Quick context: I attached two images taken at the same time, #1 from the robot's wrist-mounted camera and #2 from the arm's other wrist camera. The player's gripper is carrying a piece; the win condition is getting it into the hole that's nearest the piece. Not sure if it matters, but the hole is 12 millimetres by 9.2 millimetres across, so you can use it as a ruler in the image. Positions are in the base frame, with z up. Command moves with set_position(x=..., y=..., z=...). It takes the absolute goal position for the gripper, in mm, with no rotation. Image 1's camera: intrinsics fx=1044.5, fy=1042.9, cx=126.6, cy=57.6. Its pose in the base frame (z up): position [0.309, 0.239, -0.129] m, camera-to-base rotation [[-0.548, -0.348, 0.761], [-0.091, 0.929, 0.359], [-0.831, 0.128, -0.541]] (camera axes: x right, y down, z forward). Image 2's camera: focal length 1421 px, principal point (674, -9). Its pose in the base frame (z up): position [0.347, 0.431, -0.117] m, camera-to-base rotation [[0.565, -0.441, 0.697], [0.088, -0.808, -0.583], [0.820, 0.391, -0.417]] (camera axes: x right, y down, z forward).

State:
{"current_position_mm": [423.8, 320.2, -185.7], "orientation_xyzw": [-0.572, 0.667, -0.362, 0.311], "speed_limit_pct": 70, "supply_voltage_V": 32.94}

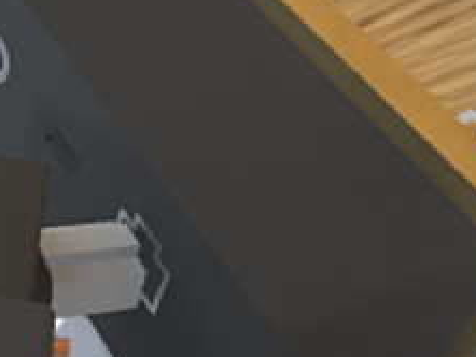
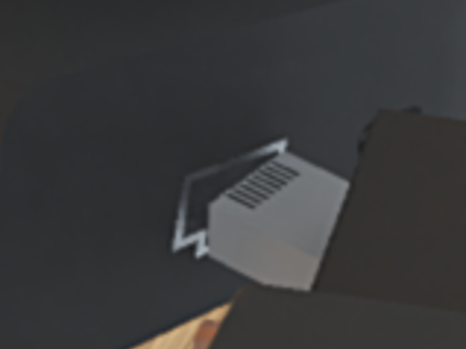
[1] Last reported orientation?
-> [-0.572, 0.667, -0.362, 0.311]
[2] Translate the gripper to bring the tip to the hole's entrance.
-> set_position(x=423.7, y=320.2, z=-187.6)
